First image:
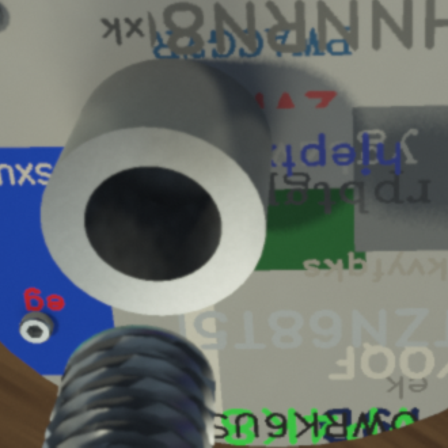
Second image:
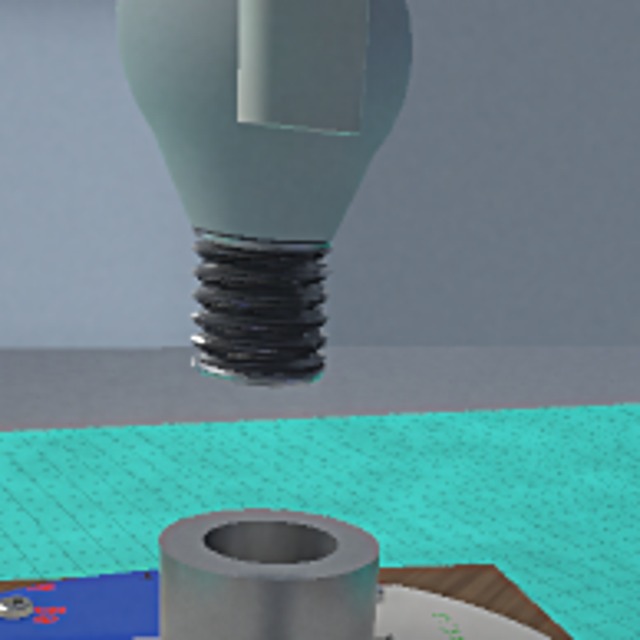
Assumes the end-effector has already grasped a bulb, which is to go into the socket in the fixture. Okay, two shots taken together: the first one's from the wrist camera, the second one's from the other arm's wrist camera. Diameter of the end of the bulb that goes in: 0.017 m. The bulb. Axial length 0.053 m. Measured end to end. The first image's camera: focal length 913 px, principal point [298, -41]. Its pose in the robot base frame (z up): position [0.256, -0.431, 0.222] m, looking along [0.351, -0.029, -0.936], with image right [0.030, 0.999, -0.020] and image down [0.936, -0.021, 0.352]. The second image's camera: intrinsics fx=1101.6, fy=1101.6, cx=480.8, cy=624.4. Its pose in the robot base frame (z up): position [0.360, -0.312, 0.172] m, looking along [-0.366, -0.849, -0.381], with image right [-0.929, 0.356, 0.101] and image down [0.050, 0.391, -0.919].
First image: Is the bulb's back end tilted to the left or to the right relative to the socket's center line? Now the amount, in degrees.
3° right
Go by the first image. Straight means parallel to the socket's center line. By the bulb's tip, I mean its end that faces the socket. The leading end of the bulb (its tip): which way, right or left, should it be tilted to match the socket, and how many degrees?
Right, 3°
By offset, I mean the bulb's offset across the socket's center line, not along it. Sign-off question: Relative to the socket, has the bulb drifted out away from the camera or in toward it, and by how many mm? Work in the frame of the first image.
Out away from the camera, 1.9 mm
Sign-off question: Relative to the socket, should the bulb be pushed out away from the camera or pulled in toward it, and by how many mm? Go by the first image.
In toward the camera, 1.9 mm
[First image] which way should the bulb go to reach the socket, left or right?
left
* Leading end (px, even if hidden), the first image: [140, 381]
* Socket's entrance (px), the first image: [153, 225]
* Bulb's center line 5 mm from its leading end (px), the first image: [133, 419]
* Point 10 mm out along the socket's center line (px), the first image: [139, 276]
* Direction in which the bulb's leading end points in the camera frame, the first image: [-0.03, -0.36, 0.93]
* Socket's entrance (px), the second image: [271, 541]
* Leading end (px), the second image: [259, 370]
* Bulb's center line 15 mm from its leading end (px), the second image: [262, 246]
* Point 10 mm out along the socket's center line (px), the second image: [273, 470]
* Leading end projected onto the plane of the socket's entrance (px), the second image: [255, 547]
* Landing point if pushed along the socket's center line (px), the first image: [172, 242]
